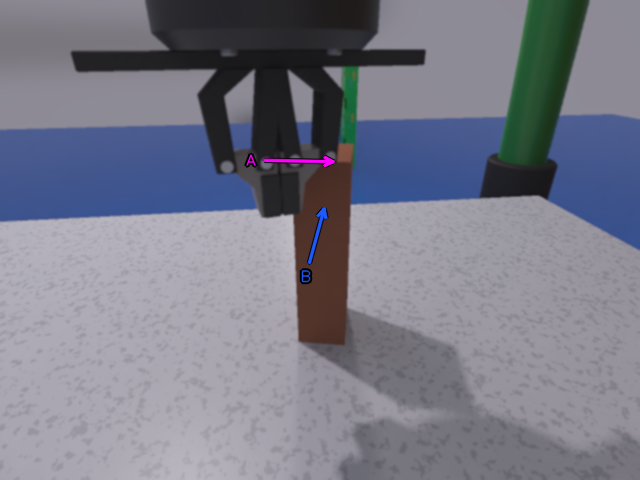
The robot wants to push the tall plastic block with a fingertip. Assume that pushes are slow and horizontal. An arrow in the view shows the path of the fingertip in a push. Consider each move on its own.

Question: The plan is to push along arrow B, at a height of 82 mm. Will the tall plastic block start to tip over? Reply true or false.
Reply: true

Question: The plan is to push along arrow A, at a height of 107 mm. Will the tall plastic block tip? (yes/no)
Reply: yes
